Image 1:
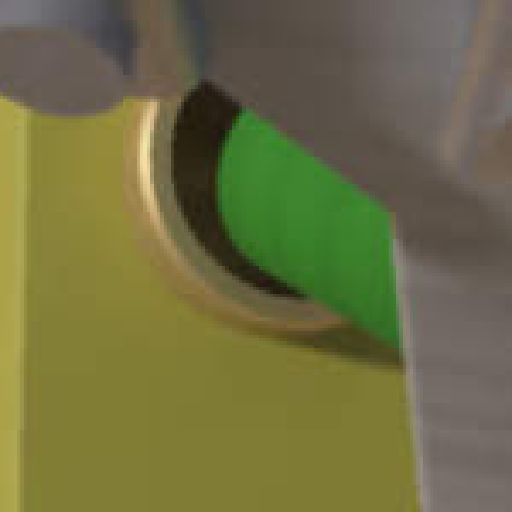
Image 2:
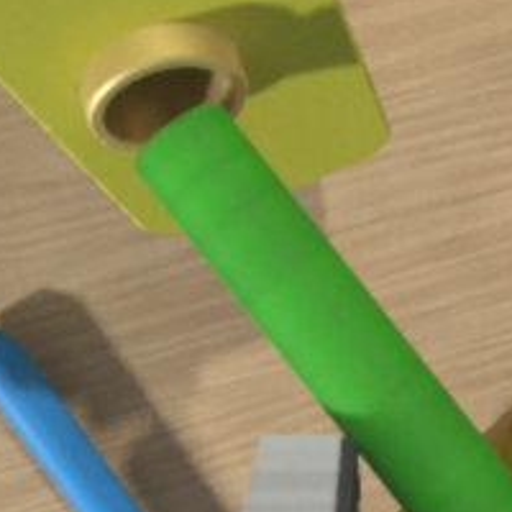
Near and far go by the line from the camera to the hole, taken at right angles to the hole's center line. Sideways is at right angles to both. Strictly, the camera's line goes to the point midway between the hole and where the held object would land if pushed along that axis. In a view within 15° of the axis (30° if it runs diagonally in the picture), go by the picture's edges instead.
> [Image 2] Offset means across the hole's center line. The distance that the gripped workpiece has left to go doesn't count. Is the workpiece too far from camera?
Yes

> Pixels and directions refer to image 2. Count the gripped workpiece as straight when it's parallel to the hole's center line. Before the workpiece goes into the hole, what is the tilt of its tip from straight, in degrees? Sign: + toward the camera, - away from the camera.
+21°

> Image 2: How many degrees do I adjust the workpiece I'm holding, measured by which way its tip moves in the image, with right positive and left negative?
21°

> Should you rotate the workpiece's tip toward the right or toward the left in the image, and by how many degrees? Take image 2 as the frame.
Toward the right, 21°
